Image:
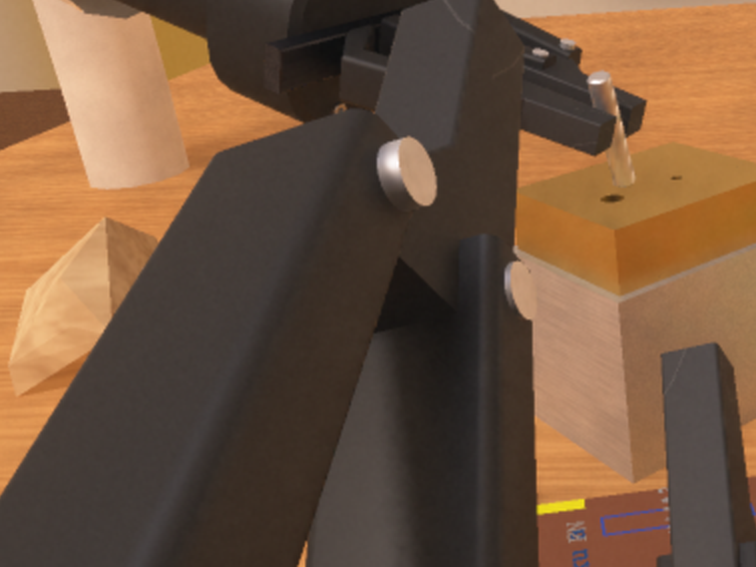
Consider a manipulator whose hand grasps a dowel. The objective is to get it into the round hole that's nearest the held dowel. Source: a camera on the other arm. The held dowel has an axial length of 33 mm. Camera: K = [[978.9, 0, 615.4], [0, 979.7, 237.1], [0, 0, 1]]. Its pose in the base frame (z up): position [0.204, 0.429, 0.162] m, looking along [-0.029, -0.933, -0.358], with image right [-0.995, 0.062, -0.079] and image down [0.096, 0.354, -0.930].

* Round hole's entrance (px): [612, 198]
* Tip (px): [624, 182]
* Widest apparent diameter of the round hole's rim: 24 px
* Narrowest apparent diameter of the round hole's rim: 8 px
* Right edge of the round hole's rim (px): [624, 197]
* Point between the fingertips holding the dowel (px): [621, 127]
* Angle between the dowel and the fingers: 73°
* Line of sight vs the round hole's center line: 71°
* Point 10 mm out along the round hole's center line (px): [609, 164]
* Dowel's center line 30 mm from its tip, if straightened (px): [616, 73]
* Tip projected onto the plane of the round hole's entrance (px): [626, 199]
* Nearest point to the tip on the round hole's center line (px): [610, 181]
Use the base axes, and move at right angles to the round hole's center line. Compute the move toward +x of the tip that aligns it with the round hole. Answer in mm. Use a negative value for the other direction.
+3.7
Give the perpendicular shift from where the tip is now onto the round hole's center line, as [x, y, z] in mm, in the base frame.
[3.7, -2.2, 0.0]
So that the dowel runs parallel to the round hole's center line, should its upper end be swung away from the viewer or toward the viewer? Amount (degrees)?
Away, 16°
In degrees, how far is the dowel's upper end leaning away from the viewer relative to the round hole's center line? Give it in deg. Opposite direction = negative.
-16
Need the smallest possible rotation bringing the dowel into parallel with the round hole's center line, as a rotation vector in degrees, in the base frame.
[15, -9, 0]
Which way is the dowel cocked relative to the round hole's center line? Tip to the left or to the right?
Right
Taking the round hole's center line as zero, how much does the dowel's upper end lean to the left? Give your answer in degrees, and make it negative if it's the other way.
+8
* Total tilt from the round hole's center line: 17°
